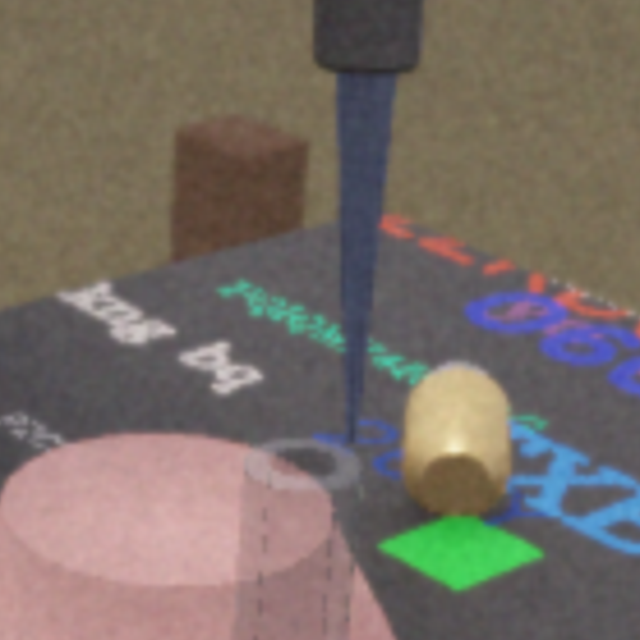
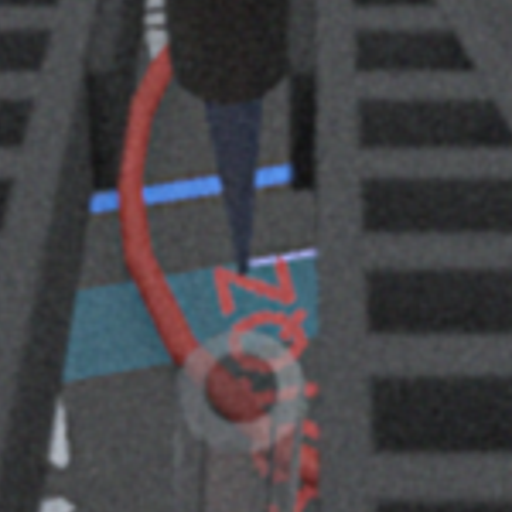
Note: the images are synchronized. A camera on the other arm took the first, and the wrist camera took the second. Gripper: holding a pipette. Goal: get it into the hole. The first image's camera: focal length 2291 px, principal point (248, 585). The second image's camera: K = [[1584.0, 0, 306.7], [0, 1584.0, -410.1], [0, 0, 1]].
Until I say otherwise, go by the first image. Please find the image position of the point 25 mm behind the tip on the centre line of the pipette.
(359, 247)

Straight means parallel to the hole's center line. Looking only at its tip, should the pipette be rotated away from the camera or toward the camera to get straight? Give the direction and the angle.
Away from the camera, 10°

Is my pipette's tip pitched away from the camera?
No.

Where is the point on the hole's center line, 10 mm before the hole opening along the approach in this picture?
(309, 394)

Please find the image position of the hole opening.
(303, 462)

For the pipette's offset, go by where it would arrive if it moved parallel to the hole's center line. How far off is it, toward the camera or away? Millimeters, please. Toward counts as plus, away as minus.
+8.6 mm

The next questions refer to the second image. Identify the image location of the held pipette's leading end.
(242, 270)

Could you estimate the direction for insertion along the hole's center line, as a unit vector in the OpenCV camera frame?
[-0.05, 0.86, 0.51]

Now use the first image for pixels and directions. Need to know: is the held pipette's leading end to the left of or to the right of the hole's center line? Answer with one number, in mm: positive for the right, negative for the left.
+5.9

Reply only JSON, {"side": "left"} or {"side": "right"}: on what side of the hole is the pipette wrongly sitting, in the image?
{"side": "right"}

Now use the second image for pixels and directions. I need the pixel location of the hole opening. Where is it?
(241, 387)

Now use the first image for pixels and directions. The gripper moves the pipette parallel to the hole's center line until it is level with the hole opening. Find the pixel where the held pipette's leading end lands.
(346, 495)

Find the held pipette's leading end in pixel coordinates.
(351, 441)

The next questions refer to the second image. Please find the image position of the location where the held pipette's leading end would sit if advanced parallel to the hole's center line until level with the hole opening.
(240, 309)

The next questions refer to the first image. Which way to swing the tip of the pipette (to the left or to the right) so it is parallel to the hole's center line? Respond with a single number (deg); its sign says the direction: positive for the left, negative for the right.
+3

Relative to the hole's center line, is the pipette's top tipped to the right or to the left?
left

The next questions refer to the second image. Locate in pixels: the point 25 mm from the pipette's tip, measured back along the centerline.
(237, 164)

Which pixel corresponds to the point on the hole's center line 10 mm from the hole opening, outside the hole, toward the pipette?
(244, 335)
